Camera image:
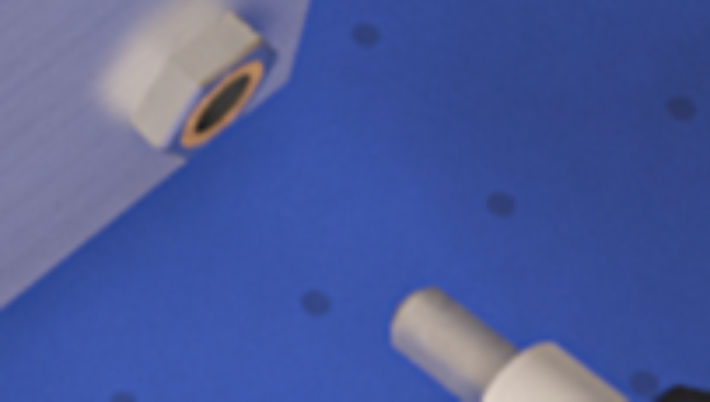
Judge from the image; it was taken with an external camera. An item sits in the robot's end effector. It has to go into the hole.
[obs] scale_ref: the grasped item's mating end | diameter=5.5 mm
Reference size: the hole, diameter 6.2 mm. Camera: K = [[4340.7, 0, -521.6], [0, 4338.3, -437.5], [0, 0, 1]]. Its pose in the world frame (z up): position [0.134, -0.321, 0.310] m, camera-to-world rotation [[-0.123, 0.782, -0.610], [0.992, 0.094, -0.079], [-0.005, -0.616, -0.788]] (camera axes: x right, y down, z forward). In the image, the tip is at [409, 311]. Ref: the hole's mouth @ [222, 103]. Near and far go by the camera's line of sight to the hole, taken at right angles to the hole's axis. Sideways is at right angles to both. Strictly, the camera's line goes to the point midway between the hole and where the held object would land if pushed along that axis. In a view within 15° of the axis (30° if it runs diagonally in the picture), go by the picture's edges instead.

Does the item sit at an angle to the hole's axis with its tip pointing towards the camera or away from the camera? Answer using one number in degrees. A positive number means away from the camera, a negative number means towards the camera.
14
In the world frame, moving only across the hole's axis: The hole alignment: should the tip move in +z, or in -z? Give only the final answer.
+z
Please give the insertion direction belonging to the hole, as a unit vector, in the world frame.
[-0.68, -0.73, 0.00]
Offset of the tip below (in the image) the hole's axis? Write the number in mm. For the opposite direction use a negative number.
2.0
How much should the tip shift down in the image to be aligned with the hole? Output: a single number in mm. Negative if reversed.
-2.0
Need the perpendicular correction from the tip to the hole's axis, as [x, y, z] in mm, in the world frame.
[-1.0, 0.9, 1.6]
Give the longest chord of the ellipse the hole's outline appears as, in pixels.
80 px
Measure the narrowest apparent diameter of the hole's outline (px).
23 px
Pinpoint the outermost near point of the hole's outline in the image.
[213, 95]
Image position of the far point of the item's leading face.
[418, 319]
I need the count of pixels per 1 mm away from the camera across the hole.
3.8
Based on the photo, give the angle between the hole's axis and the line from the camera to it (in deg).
73°
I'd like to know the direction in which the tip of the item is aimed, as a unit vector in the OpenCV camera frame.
[-0.58, -0.45, 0.68]
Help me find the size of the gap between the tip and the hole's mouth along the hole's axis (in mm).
21.0 mm
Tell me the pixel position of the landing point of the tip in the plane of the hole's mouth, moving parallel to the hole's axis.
[207, 124]
